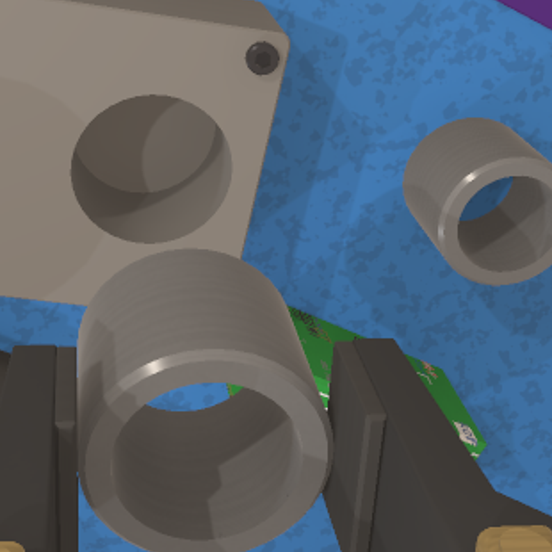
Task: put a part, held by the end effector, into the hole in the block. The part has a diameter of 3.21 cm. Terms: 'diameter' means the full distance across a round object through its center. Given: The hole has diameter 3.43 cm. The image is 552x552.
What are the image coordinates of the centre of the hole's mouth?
[151, 171]

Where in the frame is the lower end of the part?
[185, 344]

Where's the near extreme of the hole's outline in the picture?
[137, 96]

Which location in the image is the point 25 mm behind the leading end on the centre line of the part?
[206, 458]

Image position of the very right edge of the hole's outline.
[231, 156]

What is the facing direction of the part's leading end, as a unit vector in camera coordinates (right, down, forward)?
[-0.05, -0.35, 0.93]

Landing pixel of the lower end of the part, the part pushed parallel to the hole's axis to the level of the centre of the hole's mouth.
[153, 170]

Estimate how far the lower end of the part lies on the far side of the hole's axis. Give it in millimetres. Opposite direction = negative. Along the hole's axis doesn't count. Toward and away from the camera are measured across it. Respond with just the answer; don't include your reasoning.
-0.1
